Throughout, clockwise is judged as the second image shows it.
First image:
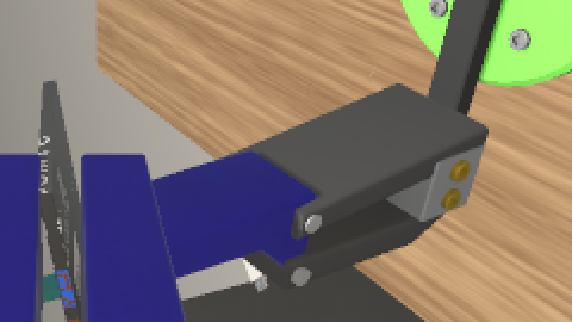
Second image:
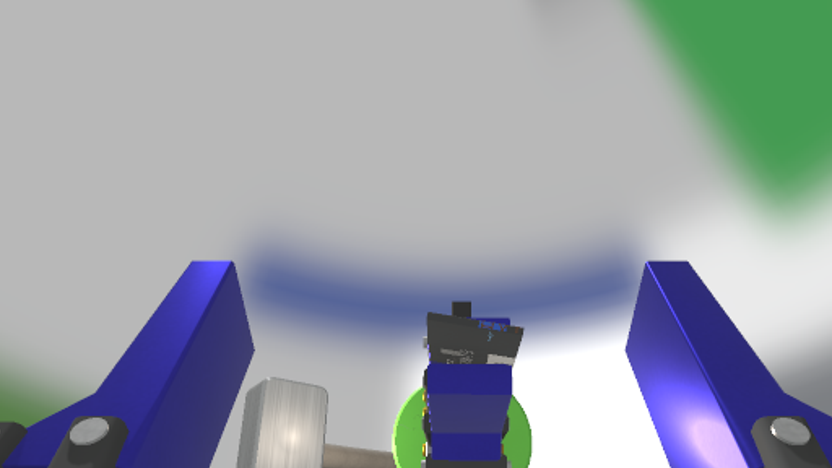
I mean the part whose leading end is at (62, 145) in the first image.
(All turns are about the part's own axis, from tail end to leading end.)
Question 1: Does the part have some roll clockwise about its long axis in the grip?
Yes
